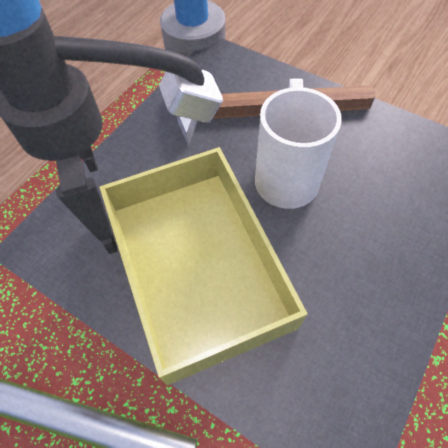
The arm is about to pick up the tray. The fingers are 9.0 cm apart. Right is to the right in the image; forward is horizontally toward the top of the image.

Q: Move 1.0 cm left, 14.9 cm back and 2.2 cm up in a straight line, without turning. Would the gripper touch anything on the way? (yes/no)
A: no
